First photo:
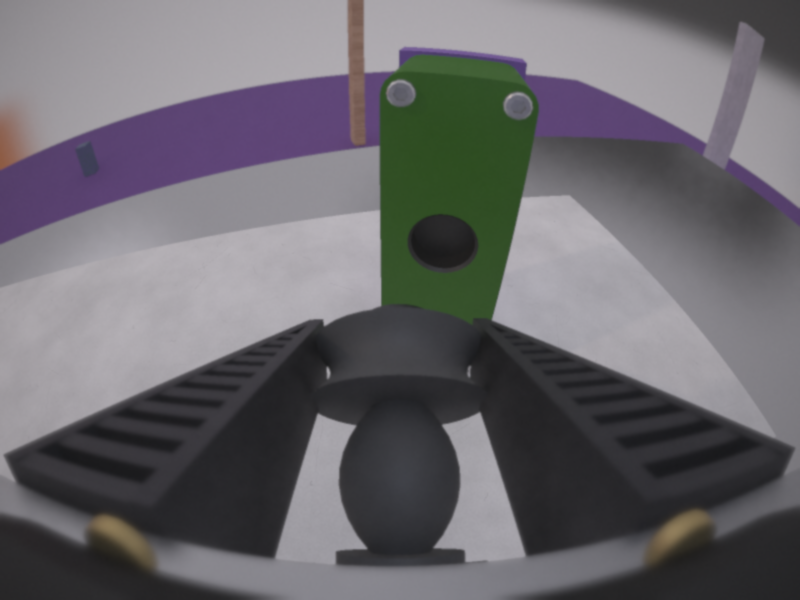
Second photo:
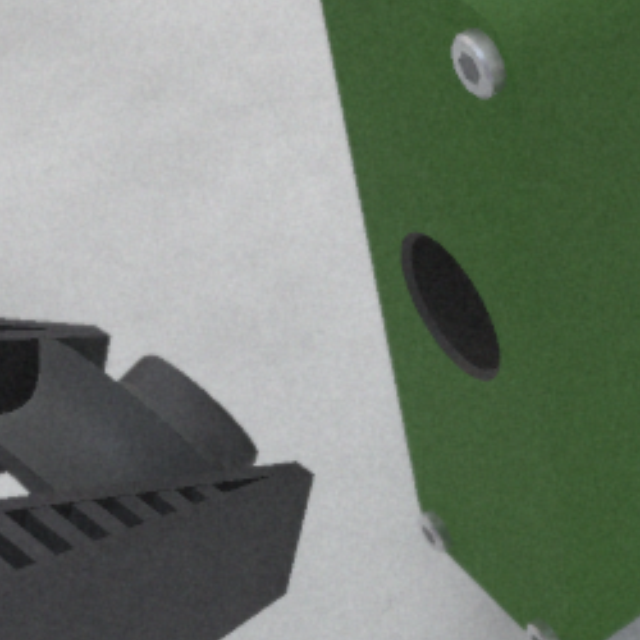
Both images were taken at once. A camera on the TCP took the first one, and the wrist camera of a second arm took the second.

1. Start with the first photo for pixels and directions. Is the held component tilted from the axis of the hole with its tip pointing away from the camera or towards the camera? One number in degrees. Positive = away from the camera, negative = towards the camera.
-13

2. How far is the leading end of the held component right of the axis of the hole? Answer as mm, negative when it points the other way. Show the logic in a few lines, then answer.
Tip at (398, 323), hole at (442, 245)
Gap along the axis ≈ 32.2 mm
Pushed straight in, it lands at (415, 246)
Its miss has a component of 26.7 px left
Scale that way ≈ 3.35 px/mm
Offset = 26.7 / 3.35 = 8.0 mm
Answer: -8.0

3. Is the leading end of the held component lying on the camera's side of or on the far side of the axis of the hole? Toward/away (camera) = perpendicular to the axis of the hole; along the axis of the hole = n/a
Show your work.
The first photo: tip at (398, 323), hole at (442, 245)
The second photo: tip at (203, 405), hole at (449, 307)
Let g be the gap along the axis, d the offset away from the first photo's camera, and s the offset to the right in the first photo
s ≈ -8.0 mm
In the first photo it looks 19.8 mm out along the axis: 0.57 g + 0.82 d + 0.05 s = 19.8
In the second photo it looks 32.4 mm out along the axis: 0.93 g + 0.29 d - 0.24 s = 32.4
Solving: g = 32.0 mm, d = 2.4 mm
Answer: Far side

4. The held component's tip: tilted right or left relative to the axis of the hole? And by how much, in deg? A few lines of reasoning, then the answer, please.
Tip at (398, 323)
50 mm back along its center line: (400, 544)
If it were straight, that would be at (350, 535)
The difference has a component of 50.3 px right
At about 5.51 px/mm, that's 50.3 / 5.51 = 9.1 mm
Its rear end leans asin(9.1 / 50) = 10° that way, so its tip points left
Answer: Left, 10°
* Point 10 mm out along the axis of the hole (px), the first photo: (440, 265)
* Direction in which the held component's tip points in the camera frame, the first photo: [-0.01, -0.84, 0.54]
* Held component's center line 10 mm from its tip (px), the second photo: (147, 464)
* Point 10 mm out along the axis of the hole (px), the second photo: (385, 345)
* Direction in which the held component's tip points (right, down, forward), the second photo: [0.63, -0.73, 0.26]
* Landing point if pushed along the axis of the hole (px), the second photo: (414, 285)

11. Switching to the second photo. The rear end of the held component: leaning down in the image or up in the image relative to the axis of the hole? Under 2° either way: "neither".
Down

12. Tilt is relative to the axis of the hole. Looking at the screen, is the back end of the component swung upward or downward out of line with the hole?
downward

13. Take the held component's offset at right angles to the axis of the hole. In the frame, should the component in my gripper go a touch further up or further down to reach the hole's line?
down

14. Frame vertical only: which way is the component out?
Toward the top
